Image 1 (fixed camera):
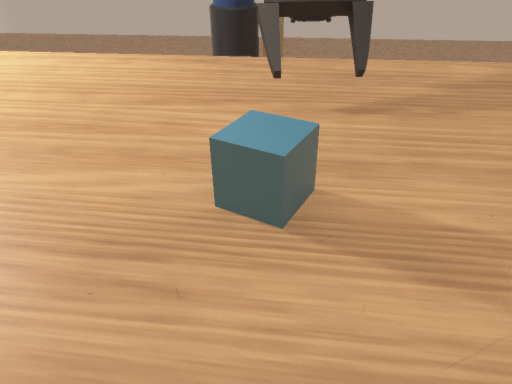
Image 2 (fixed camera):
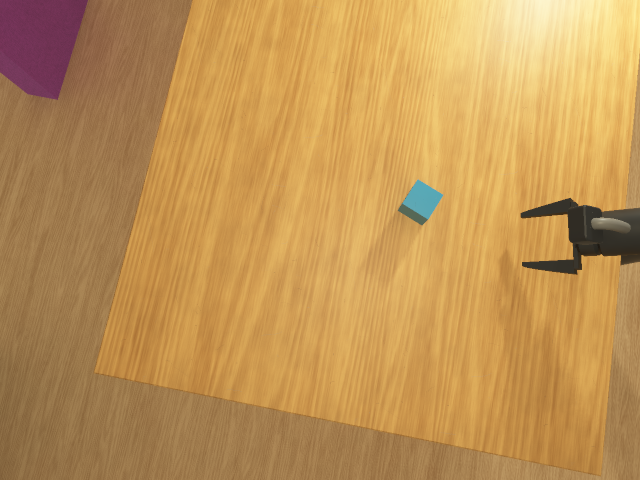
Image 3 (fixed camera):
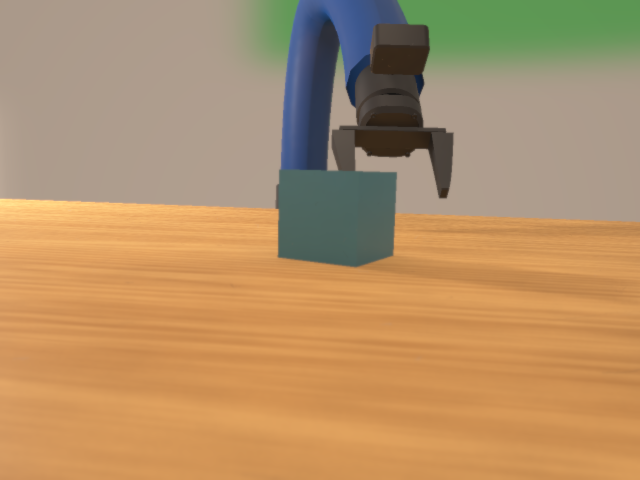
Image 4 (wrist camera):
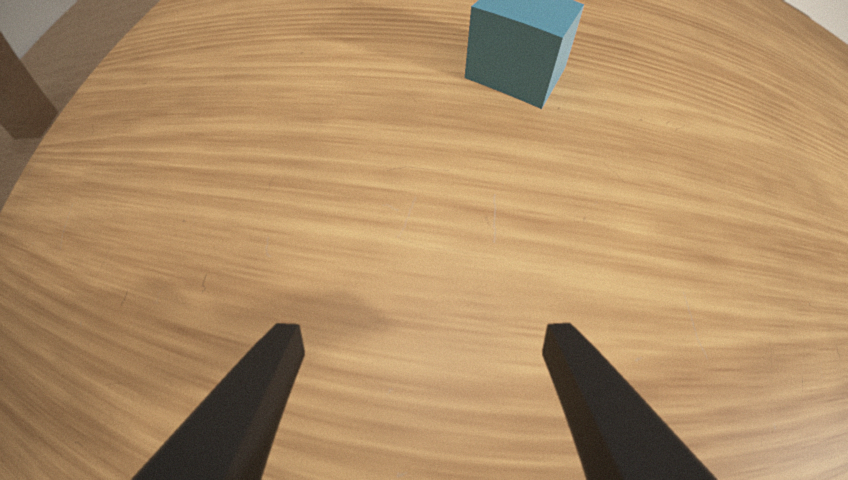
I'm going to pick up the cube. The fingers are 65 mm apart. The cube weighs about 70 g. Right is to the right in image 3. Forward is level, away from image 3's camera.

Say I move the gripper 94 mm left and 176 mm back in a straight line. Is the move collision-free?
No
